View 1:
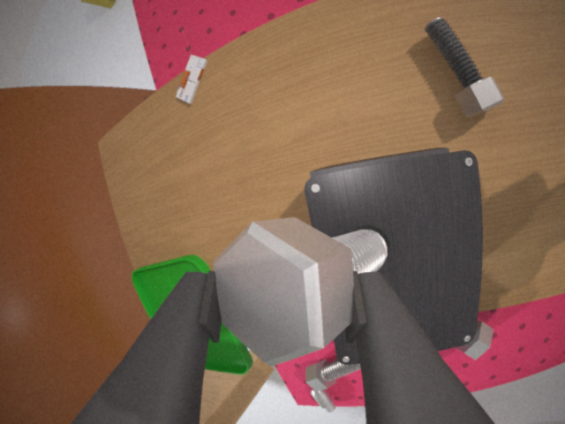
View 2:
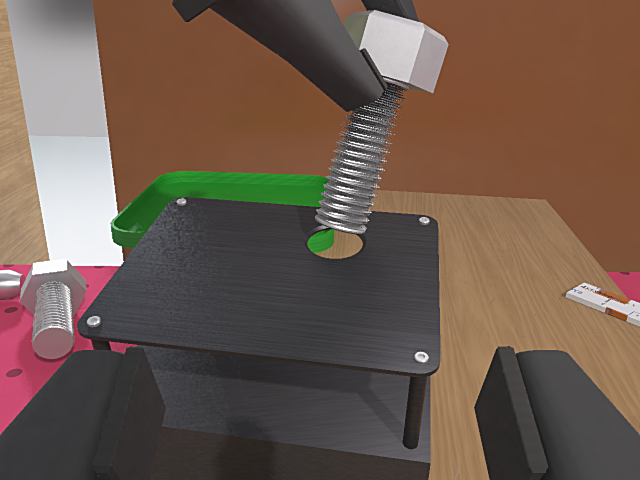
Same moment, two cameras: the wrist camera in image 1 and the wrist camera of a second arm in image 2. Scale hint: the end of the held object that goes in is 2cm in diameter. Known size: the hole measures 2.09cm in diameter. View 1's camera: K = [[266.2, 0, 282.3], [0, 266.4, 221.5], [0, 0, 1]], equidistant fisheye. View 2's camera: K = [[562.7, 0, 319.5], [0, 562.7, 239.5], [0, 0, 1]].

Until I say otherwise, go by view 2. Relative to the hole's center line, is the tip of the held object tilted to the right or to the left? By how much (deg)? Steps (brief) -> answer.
Tip at (339,225)
50 mm back along its center line: (379,90)
If it were straight, that would be at (341,93)
The difference has a component of 40.1 px to the right
At about 3.01 px/mm, that's 40.1 / 3.01 = 13.3 mm
Its back end leans asin(13.3 / 50) = 15° that way, so its tip points to the left
Answer: left, 15 degrees
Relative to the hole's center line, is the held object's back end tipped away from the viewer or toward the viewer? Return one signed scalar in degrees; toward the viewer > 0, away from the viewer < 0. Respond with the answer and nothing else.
-21
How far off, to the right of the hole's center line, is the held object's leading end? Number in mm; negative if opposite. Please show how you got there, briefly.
Tip at (339,225), hole at (335,240)
Gap along the axis ≈ 6.8 mm
Pushed straight in, it lands at (339,241)
Its miss has a component of 4.1 px to the right
Scale that way ≈ 2.67 px/mm
Offset = 4.1 / 2.67 = 1.5 mm
Answer: 1.5
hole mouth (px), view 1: (366,249)
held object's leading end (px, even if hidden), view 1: (367,250)
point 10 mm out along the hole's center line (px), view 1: (367,256)
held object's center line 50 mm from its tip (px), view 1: (308,278)
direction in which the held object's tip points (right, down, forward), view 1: [0.60, -0.07, 0.79]
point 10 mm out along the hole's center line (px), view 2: (335,217)
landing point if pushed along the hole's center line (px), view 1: (366,245)
